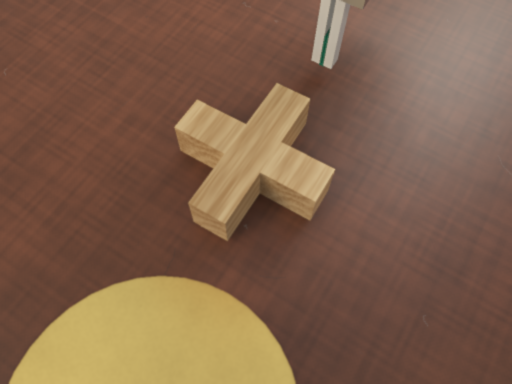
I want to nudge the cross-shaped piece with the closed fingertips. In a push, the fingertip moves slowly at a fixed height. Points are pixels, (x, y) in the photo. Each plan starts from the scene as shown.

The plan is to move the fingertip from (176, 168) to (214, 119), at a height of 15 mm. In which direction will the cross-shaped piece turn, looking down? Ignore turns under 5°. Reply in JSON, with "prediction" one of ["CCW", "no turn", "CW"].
{"prediction": "CW"}

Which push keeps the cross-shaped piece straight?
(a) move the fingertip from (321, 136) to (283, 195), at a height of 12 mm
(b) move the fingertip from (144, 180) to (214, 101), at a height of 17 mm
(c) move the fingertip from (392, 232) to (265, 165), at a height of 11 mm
(c)

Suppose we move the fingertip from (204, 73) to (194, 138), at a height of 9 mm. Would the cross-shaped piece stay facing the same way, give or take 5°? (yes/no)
no

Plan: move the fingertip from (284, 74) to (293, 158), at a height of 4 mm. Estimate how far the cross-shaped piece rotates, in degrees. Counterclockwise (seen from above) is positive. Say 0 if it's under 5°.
-21

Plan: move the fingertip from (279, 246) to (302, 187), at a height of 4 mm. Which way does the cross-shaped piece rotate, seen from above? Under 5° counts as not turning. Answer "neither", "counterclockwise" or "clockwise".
counterclockwise

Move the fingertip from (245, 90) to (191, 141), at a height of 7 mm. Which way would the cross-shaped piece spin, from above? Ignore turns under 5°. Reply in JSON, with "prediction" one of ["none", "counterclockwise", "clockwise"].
{"prediction": "counterclockwise"}

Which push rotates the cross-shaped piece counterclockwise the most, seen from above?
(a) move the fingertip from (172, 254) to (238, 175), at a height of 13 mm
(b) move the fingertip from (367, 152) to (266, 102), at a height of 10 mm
(b)

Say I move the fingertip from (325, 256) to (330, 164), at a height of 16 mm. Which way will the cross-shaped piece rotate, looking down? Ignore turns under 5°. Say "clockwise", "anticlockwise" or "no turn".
anticlockwise

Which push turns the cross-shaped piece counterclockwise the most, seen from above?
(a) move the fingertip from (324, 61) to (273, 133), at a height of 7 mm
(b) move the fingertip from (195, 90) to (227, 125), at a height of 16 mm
(b)

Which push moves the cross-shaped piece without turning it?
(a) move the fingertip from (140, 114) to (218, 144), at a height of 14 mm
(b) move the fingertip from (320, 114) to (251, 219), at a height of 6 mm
(a)
